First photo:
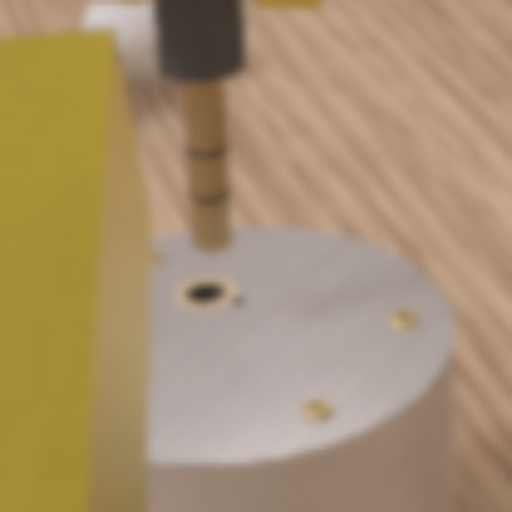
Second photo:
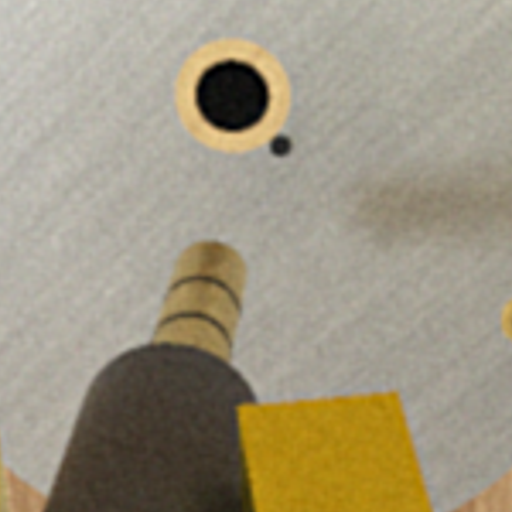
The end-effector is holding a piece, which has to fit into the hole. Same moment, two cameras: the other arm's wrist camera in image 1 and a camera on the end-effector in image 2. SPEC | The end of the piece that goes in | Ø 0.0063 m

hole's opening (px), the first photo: (205, 293)
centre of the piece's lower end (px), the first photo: (212, 247)
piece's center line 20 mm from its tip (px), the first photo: (205, 128)
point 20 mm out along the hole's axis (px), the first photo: (195, 184)
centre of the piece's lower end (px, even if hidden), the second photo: (211, 271)
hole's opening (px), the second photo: (232, 96)
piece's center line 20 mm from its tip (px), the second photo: (186, 368)
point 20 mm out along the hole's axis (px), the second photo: (202, 170)
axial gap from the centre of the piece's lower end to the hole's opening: 14.4 mm
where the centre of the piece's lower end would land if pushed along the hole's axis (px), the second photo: (231, 212)
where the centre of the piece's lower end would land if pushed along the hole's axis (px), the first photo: (220, 326)

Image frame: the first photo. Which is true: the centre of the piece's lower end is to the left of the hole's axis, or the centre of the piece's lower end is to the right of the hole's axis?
right

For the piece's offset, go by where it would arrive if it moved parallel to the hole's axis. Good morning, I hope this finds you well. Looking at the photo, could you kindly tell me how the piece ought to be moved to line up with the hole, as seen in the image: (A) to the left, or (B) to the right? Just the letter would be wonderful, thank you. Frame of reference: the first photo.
A

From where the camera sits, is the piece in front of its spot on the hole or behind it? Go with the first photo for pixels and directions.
in front

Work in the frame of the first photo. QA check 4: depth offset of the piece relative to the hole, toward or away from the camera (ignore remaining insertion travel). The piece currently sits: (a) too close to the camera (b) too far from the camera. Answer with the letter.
a

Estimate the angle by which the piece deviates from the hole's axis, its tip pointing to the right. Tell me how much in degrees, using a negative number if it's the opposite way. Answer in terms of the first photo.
-2

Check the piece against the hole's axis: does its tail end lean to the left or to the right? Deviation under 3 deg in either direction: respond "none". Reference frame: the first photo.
none

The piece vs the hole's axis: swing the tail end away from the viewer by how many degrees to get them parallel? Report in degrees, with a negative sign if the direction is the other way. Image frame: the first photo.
-1

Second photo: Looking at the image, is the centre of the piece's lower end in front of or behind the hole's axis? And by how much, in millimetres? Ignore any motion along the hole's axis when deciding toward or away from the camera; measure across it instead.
10.4 mm behind

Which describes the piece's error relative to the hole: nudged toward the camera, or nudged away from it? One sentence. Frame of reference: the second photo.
It's nudged away from the camera.
